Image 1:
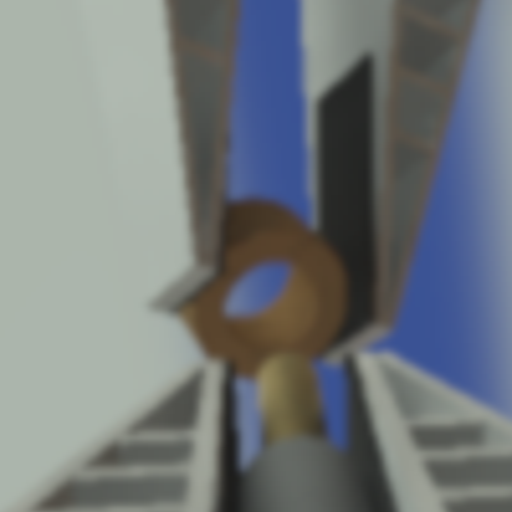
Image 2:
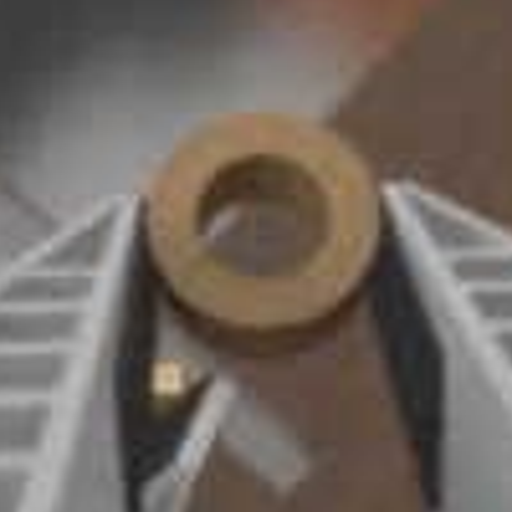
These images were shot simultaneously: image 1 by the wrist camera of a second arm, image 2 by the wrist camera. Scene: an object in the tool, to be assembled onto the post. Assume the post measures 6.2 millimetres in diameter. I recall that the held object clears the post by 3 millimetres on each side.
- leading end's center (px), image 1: [272, 308]
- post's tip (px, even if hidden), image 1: [288, 378]
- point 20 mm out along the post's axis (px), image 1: [282, 327]
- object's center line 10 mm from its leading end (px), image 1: [247, 276]
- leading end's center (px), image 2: [262, 259]
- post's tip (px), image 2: [168, 378]
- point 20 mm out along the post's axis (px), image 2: [224, 318]
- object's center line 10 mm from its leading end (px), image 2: [263, 219]
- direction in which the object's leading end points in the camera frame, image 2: [0.00, 0.29, 0.96]
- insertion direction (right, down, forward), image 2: [-0.35, 0.33, 0.88]
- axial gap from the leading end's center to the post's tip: 3.28 cm
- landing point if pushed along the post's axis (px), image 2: [164, 368]
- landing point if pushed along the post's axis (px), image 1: [279, 388]

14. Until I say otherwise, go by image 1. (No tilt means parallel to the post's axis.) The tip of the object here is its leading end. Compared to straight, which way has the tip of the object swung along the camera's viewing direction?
Away from the camera

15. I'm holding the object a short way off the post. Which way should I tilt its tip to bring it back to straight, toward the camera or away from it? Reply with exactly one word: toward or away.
toward

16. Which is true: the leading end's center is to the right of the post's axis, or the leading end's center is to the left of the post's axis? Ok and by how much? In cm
left, 0.10 cm

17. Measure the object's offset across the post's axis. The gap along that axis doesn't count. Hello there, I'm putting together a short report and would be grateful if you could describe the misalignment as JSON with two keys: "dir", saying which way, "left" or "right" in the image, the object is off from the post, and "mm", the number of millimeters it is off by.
{"dir": "left", "mm": 1.0}

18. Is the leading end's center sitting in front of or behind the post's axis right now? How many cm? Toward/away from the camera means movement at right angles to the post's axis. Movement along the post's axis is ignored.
behind, 0.09 cm

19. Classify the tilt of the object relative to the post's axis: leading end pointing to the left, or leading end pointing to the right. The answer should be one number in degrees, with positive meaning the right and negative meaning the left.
16

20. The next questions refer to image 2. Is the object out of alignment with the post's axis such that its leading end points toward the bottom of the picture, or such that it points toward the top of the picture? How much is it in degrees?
up, 4°

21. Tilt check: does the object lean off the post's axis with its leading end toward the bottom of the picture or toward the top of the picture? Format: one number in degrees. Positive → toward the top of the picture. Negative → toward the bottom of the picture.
4

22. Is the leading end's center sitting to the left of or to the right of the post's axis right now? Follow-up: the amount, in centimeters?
left, 0.05 cm
